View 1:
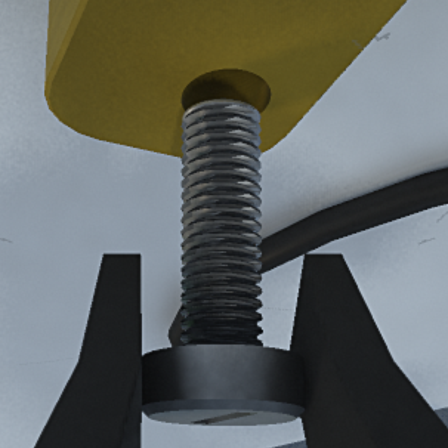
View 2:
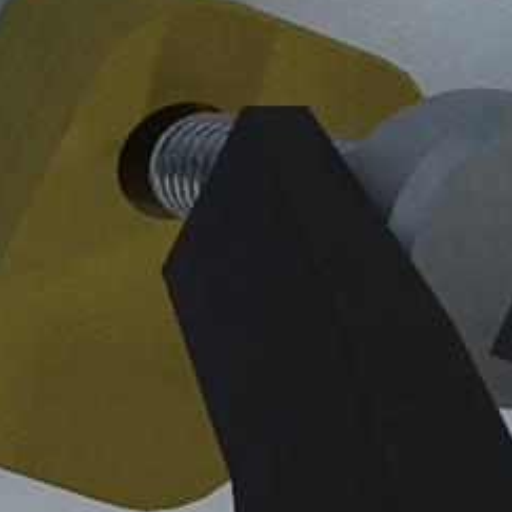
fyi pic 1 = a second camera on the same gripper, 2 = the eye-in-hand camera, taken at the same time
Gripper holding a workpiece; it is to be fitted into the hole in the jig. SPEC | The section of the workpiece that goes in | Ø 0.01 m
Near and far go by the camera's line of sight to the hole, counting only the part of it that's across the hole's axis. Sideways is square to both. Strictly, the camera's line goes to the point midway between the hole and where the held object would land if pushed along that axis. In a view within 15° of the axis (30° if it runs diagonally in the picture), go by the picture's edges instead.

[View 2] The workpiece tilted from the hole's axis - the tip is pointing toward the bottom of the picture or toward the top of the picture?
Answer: down

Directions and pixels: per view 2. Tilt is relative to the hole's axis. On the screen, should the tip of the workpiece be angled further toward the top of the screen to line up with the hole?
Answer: Yes

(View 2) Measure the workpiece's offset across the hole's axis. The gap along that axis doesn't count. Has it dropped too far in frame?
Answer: No

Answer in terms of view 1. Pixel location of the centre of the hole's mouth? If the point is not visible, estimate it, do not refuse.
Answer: (225, 98)

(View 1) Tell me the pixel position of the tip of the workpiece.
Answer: (221, 115)

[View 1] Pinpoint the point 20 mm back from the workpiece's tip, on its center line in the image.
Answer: (221, 268)

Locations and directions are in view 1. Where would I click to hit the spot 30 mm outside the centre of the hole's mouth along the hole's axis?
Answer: (237, 314)

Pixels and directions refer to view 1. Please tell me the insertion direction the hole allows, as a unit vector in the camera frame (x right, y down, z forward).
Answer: [0.00, -0.91, 0.42]

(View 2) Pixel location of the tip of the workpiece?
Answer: (201, 166)

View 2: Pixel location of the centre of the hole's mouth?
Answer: (180, 161)

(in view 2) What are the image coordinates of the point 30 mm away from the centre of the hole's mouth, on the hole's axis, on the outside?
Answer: (394, 307)

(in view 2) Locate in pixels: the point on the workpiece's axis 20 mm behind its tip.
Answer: (350, 205)

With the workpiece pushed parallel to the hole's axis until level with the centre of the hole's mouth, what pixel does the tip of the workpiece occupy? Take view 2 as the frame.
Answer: (188, 157)

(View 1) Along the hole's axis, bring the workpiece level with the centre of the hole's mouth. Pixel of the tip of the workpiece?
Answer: (220, 100)
